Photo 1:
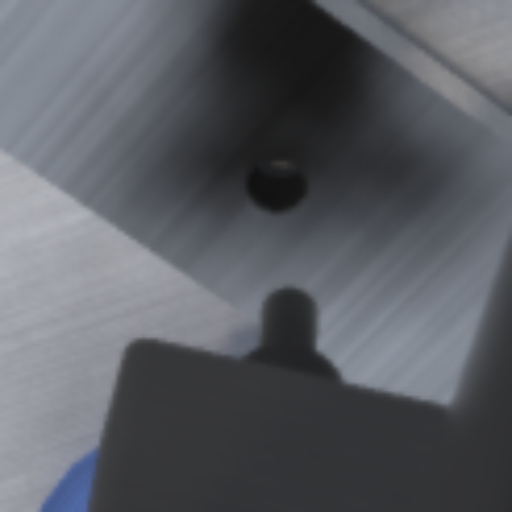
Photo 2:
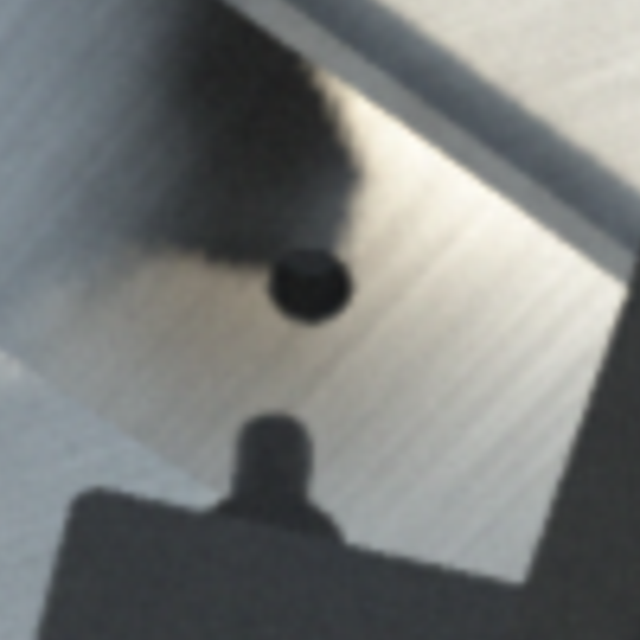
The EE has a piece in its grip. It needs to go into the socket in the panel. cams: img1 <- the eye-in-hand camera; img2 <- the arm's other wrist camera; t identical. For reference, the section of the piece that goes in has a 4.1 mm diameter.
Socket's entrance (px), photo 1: (276, 187)
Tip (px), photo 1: (289, 310)
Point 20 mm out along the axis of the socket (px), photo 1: (263, 331)
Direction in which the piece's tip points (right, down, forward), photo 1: [0.03, -0.38, 0.92]
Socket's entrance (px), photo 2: (310, 287)
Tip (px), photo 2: (274, 443)
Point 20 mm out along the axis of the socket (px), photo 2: (306, 487)
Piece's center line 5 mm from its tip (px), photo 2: (270, 500)
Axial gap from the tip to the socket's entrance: 16.7 mm
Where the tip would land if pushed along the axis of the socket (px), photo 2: (281, 281)
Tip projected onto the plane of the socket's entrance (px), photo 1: (298, 191)
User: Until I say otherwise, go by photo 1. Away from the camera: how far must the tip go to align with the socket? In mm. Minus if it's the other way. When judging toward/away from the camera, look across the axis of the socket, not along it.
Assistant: -0.3
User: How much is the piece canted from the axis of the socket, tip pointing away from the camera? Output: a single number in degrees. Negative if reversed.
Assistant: 0
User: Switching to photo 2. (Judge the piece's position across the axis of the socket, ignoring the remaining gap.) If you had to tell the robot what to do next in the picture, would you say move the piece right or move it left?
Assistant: I'd say move it right.
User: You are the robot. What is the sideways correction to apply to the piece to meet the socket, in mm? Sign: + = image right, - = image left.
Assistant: +1.7 mm
